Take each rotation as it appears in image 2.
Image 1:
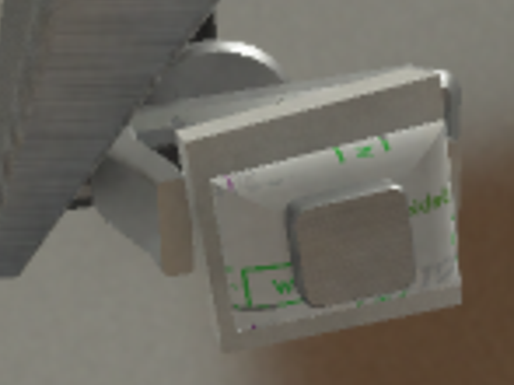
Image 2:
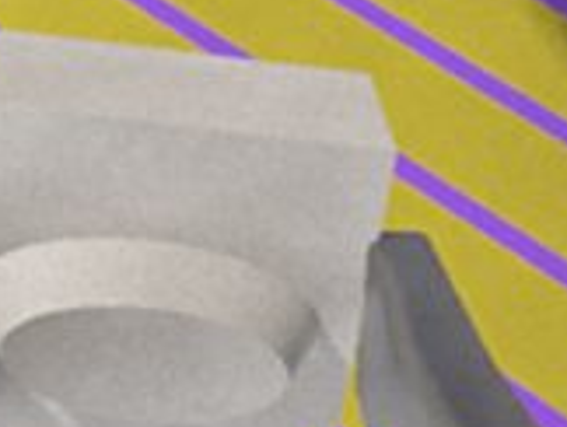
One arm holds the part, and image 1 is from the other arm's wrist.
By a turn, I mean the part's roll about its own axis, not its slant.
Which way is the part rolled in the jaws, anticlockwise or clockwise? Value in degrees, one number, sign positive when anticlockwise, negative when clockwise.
-7
